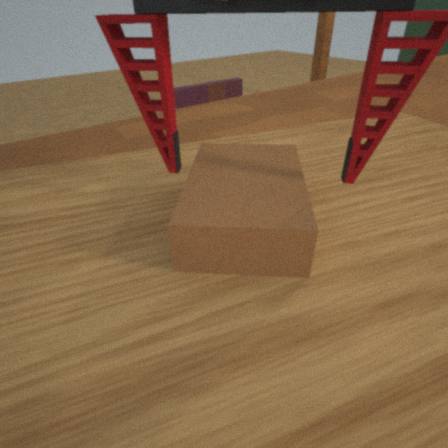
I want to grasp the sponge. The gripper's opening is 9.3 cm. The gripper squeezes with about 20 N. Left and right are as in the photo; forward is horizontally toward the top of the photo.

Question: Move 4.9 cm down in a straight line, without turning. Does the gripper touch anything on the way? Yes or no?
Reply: Yes
